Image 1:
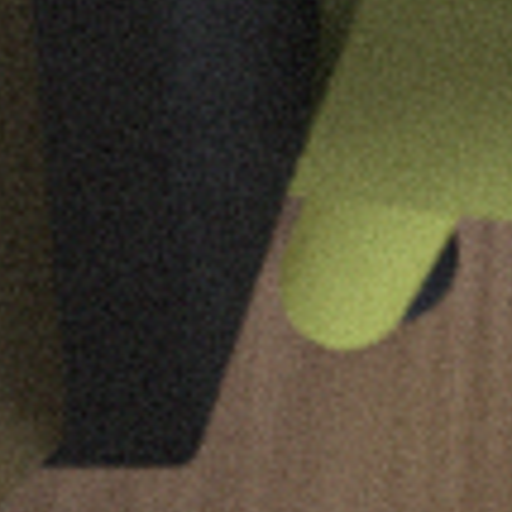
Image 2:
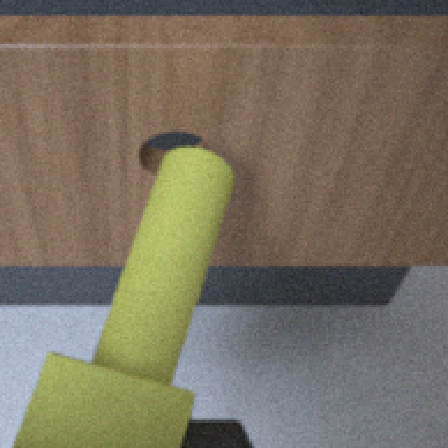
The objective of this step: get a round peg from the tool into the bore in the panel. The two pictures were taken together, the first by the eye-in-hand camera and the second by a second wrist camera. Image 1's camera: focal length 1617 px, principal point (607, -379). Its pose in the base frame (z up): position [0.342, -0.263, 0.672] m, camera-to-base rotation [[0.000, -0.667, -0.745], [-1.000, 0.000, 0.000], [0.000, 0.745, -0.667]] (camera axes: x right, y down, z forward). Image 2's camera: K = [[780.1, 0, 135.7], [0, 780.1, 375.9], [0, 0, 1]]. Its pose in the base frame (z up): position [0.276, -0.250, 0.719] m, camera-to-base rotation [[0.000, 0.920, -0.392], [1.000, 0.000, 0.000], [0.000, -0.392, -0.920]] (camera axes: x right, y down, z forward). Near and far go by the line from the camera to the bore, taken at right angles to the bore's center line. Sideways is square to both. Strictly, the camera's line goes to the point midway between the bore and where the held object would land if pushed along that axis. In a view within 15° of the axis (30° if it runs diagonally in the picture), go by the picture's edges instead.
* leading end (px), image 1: (345, 278)
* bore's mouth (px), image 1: (396, 257)
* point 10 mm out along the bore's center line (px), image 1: (384, 214)
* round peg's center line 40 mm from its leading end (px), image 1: (447, 70)
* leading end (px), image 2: (197, 173)
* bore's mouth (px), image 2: (174, 155)
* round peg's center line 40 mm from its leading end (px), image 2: (120, 406)
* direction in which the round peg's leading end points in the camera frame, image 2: [0.29, -0.88, 0.36]
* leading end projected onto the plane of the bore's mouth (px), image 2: (196, 137)
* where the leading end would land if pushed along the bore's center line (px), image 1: (355, 306)

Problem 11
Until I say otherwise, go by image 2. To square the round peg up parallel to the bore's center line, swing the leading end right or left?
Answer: left

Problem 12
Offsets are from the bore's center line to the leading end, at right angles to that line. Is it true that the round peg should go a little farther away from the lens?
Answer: Yes

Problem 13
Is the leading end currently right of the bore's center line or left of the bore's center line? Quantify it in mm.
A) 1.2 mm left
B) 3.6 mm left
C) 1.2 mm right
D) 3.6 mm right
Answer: D
